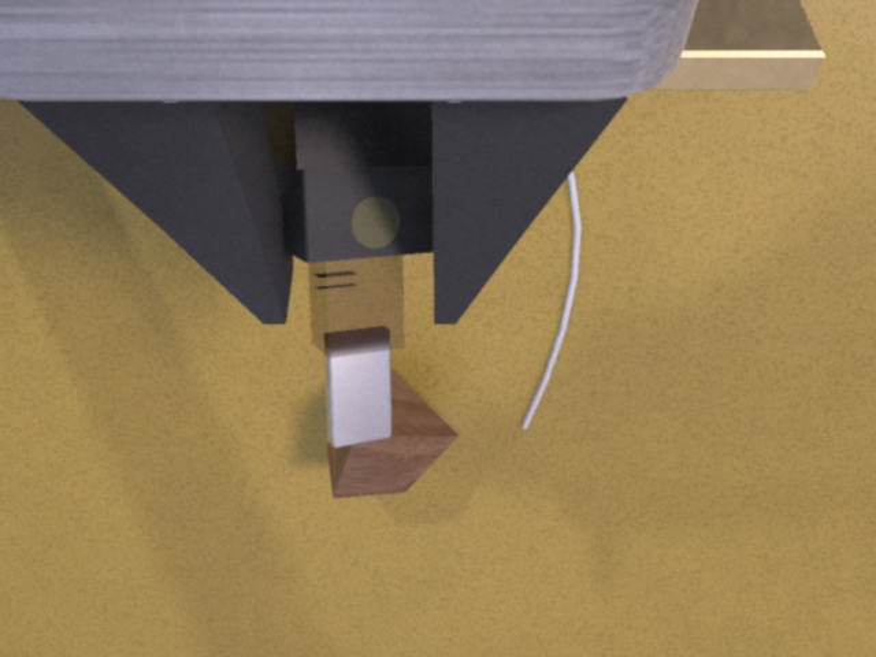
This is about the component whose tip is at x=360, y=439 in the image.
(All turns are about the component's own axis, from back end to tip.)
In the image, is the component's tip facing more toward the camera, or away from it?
away
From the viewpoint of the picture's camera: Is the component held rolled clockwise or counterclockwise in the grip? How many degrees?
26° counterclockwise
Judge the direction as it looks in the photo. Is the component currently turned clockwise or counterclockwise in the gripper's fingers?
counterclockwise
